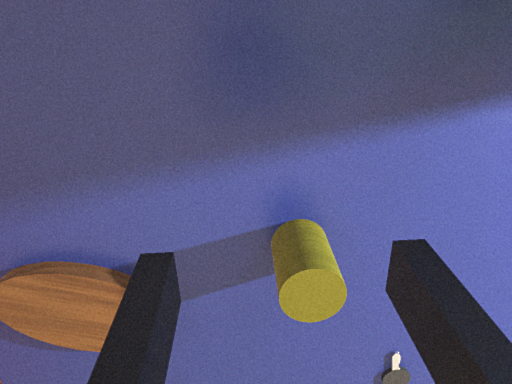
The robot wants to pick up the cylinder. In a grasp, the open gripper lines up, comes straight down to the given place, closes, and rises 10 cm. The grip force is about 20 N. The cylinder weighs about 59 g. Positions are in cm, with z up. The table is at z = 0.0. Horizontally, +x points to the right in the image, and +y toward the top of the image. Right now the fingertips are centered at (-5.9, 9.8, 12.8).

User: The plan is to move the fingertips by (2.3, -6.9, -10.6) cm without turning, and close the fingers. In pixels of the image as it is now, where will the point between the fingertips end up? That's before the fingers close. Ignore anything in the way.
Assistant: (297, 254)

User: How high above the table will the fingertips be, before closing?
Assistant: 2.2 cm

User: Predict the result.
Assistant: It's held firmly, and lifts cleanly.

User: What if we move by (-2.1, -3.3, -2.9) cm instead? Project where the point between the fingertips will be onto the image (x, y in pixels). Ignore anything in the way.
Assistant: (222, 293)

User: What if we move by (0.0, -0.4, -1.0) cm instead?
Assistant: (280, 260)

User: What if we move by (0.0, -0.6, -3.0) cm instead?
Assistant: (274, 232)

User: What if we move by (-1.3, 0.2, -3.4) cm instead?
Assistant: (240, 210)
